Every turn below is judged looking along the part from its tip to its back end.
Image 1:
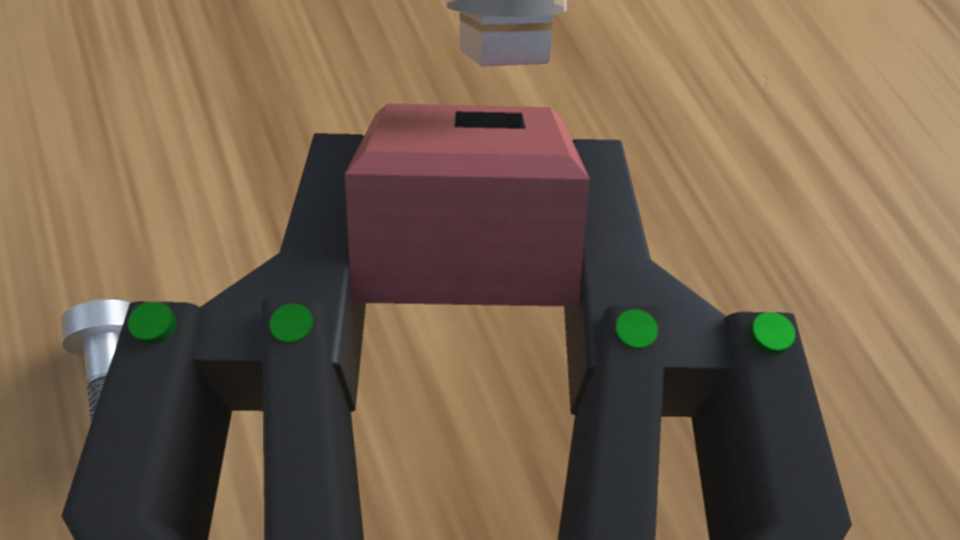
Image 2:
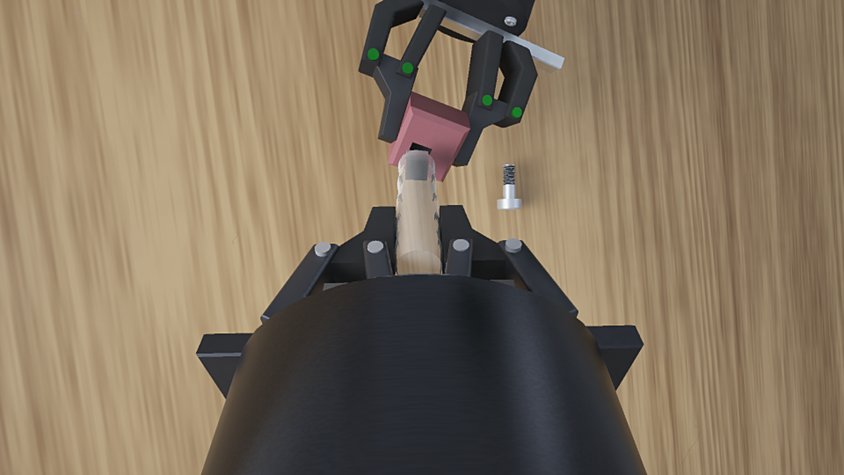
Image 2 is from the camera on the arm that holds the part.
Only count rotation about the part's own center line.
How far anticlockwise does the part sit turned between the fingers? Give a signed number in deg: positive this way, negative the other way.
5
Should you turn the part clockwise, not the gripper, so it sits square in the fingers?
yes
